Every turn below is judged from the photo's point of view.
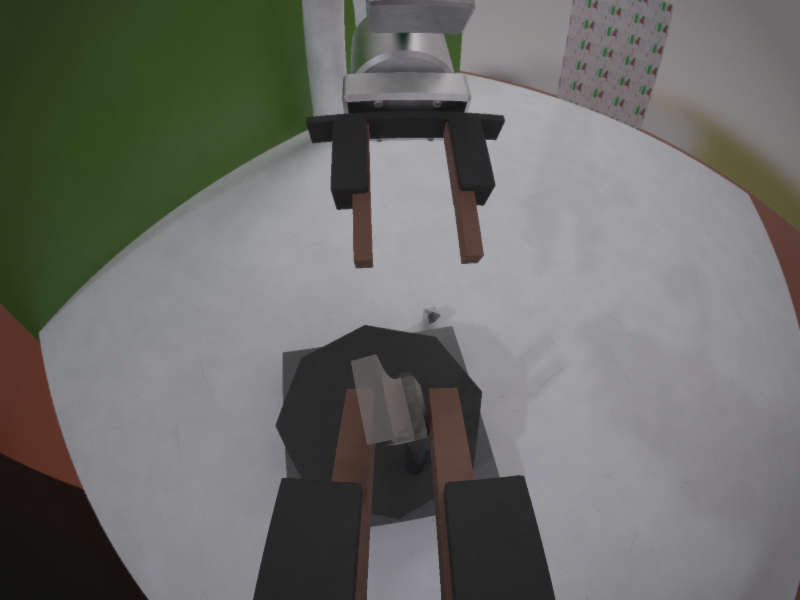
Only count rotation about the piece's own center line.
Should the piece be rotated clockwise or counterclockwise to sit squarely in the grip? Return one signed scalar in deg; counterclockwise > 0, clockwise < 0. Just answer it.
-12

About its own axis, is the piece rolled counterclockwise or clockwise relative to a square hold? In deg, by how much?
12° counterclockwise
